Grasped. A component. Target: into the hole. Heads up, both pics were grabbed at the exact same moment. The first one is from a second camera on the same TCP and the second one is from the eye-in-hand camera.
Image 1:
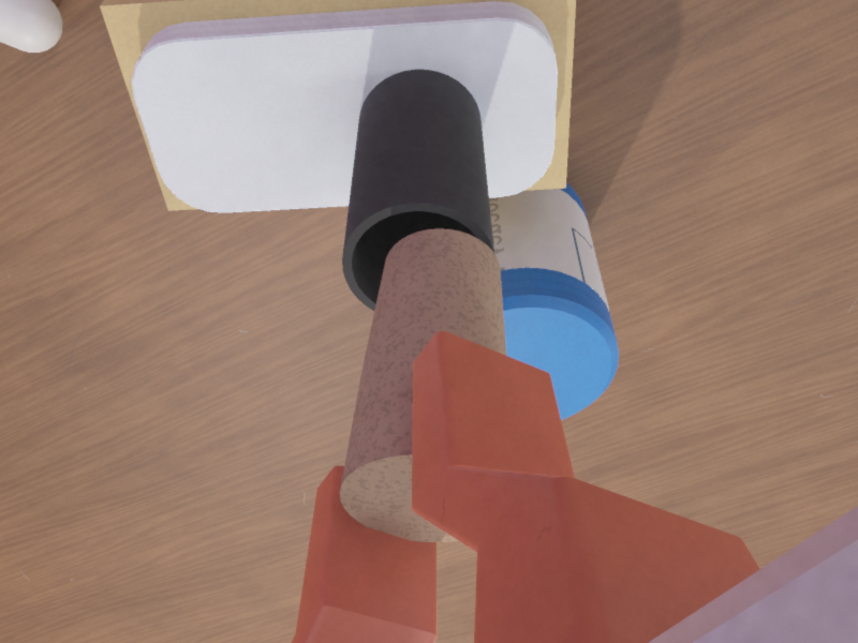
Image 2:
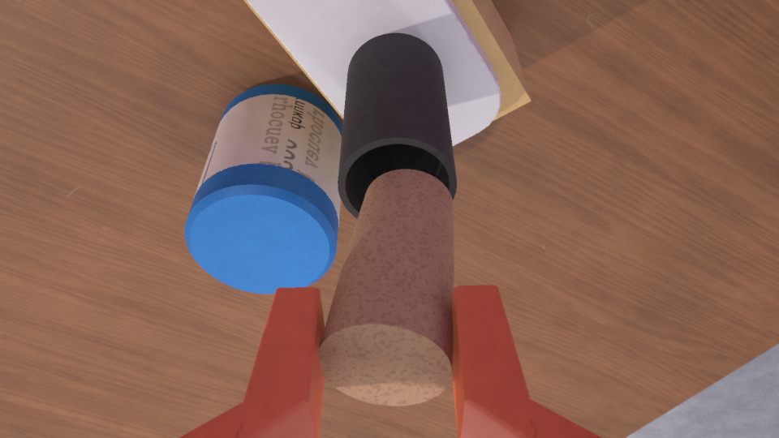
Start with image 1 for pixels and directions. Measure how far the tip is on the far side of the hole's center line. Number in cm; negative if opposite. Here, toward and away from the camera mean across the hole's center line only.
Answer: -0.1
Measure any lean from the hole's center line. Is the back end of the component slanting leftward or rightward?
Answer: It slants leftward.
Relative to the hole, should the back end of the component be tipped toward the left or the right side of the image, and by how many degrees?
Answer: Toward the right side, 4 degrees
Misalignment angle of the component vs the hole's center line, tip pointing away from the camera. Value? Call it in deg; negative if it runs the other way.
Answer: -6
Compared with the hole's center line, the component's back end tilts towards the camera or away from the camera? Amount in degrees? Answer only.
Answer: 6° away
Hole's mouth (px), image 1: (418, 266)
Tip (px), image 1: (442, 271)
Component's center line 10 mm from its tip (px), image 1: (438, 318)
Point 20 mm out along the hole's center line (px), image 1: (417, 353)
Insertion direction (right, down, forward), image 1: [0.00, -0.67, 0.74]
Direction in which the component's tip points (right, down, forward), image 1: [0.06, -0.75, 0.66]
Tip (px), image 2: (408, 204)
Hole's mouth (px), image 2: (397, 186)
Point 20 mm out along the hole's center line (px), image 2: (398, 255)
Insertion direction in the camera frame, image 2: [0.00, -0.67, 0.74]
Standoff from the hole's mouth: 0.2 cm
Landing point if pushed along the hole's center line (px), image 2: (408, 197)
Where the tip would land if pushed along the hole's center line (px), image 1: (442, 263)
